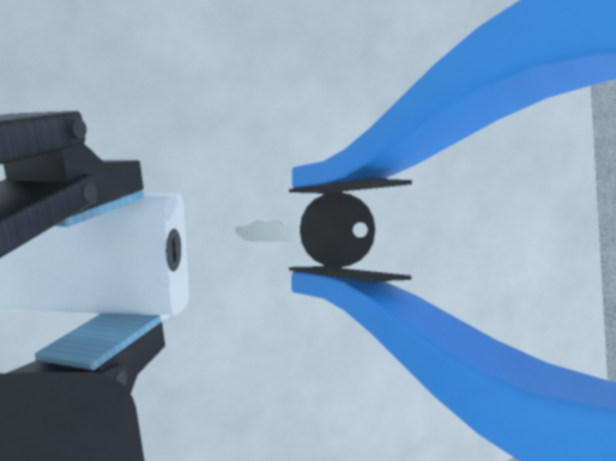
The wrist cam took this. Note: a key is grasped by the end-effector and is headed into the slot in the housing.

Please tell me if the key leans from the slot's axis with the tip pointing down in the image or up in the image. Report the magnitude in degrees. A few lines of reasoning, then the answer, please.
Tip at (236, 229)
30 mm back along its center line: (344, 229)
If it were straight, that would be at (344, 229)
The difference has a component of 0.0 px down in the image
At about 3.69 px/mm, that's 0.0 / 3.69 = 0.0 mm
Its back end leans asin(0.0 / 30) = 0° that way
Final answer: 0°
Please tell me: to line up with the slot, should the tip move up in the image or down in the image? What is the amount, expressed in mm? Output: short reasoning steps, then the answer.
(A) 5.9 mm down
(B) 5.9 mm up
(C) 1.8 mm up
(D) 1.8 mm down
Tip at (236, 229), slot at (173, 250)
Gap along the axis ≈ 19.3 mm
Pushed straight in, it lands at (171, 229)
Its miss has a component of 20.5 px up in the image
Scale that way ≈ 3.49 px/mm
Offset = 20.5 / 3.49 = 5.9 mm
Final answer: A
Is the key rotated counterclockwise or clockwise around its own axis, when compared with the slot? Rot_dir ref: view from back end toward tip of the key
clockwise
